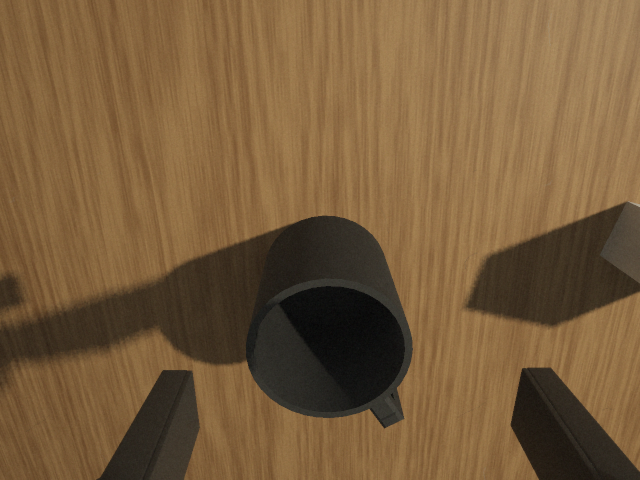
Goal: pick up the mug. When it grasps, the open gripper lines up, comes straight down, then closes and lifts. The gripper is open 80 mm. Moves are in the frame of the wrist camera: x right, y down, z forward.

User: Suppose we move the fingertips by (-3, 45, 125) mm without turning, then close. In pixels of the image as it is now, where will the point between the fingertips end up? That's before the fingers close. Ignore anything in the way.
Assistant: (330, 401)

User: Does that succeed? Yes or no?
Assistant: Yes
